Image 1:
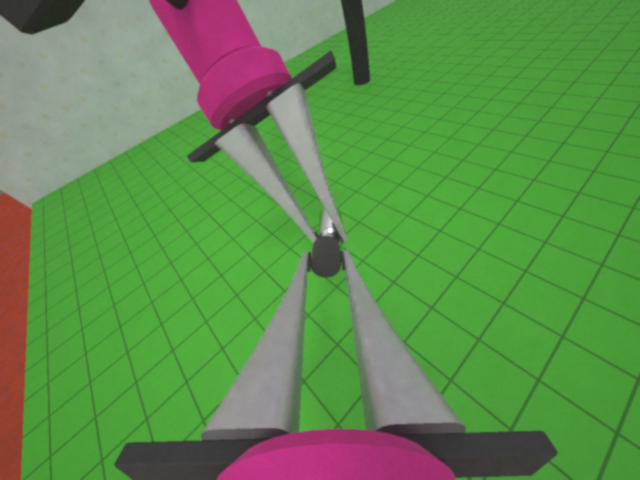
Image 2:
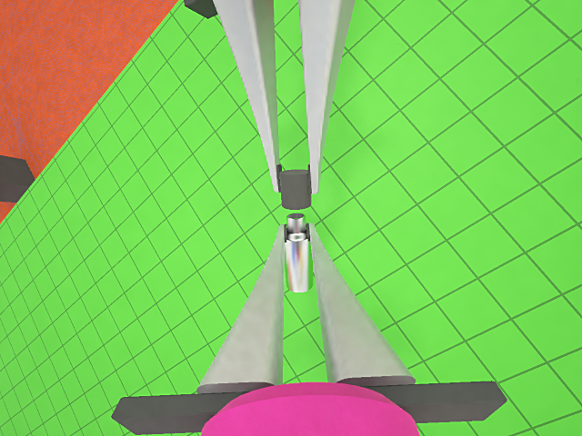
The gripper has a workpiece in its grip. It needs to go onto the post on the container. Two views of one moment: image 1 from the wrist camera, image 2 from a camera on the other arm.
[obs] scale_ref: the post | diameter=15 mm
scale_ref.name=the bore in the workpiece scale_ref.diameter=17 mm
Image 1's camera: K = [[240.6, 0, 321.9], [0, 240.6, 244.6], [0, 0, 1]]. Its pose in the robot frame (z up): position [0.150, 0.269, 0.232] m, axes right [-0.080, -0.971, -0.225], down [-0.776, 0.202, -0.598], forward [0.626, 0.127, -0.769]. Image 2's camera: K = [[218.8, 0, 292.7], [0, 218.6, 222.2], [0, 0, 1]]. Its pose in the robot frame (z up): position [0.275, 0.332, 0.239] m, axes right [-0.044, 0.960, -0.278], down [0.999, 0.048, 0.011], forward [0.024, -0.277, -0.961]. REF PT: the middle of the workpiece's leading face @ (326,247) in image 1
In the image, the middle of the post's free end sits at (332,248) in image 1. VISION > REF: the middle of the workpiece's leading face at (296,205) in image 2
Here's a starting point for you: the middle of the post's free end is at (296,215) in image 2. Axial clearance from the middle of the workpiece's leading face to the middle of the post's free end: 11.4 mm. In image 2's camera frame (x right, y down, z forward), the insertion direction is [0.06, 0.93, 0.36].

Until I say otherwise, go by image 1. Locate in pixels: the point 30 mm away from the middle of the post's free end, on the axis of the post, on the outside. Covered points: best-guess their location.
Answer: (333,269)
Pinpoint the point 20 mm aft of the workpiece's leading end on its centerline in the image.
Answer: (325,262)
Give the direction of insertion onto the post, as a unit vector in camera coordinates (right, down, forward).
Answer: [0.00, -0.52, 0.86]
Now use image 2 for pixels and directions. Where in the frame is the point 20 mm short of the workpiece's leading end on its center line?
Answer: (295,177)
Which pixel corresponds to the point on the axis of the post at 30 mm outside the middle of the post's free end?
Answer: (293,177)
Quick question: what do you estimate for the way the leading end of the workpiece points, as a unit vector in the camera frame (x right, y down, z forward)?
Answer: [0.04, 0.92, 0.39]
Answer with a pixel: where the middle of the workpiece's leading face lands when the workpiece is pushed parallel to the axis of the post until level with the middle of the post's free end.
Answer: (297,219)
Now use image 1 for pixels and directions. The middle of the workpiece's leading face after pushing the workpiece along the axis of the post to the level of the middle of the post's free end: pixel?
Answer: (326,240)
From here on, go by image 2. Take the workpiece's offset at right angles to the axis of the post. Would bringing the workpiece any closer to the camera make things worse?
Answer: Yes
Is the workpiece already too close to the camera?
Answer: Yes
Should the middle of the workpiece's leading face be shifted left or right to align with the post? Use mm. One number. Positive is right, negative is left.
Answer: -1
